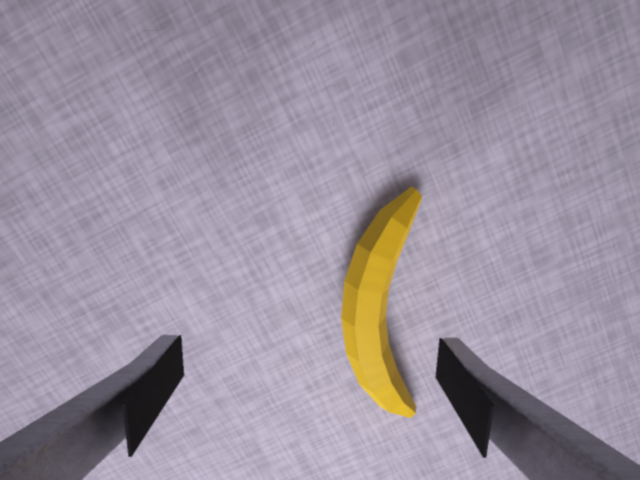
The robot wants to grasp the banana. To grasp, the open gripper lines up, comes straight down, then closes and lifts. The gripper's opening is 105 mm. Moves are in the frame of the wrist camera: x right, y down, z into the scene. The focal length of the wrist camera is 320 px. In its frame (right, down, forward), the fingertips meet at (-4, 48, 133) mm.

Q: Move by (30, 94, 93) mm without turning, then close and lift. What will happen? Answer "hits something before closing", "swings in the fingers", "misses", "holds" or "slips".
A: misses

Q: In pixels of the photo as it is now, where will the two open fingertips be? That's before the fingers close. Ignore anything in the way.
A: (283, 442) and (431, 442)

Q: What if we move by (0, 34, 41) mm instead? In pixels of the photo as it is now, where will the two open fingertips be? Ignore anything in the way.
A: (215, 391) and (409, 393)

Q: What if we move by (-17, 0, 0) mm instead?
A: (141, 355) and (396, 357)

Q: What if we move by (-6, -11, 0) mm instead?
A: (167, 328) and (421, 331)
